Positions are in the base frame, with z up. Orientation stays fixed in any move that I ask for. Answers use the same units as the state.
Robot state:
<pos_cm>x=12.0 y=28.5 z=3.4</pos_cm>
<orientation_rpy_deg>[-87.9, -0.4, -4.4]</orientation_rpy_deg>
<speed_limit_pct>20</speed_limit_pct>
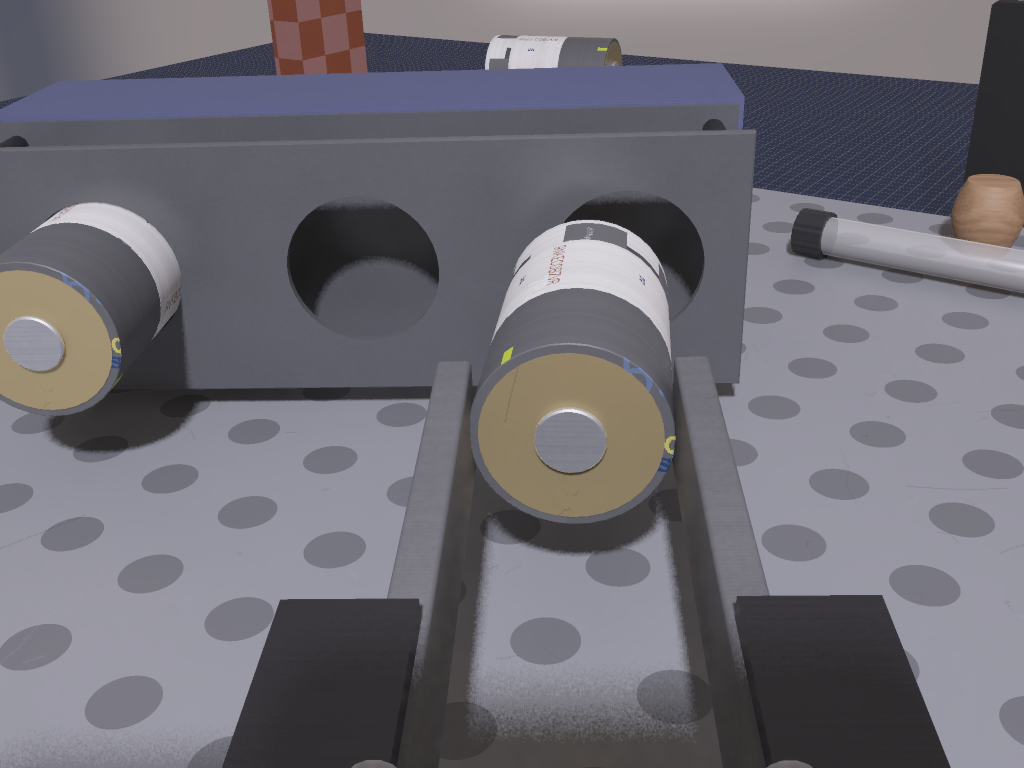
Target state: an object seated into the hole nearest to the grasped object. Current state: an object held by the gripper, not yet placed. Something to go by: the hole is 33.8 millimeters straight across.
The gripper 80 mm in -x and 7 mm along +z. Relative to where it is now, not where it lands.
x=-8.0 y=0.0 z=0.7
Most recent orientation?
[-87.9, -0.4, -4.4]
